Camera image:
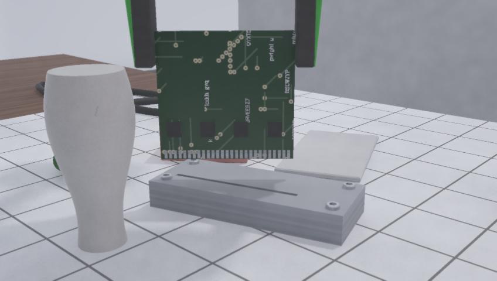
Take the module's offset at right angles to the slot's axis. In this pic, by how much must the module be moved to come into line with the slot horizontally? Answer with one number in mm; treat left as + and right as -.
-2.6 mm

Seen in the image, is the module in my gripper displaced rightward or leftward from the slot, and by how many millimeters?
Leftward, 2.6 mm

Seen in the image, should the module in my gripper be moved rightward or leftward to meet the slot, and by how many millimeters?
Rightward, 2.6 mm

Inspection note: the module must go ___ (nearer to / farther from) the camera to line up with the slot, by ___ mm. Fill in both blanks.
Nearer to, 7.0 mm

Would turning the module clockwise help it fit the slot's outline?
Yes.

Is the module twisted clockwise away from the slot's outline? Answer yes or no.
No

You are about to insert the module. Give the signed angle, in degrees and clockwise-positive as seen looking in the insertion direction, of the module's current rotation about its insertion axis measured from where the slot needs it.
-25°
